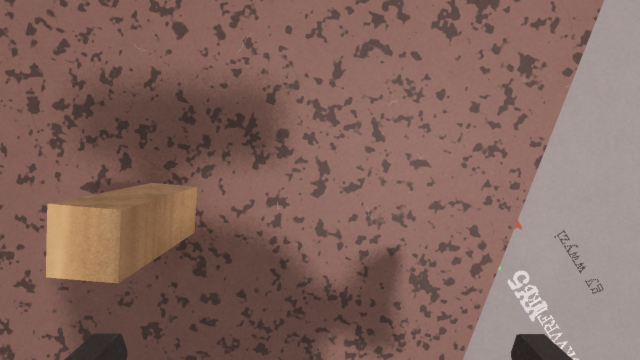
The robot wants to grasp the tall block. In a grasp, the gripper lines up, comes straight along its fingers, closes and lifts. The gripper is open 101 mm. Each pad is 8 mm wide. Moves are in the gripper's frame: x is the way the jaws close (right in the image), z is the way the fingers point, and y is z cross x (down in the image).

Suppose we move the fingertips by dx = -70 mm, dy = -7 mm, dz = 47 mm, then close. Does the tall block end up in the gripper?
Yes
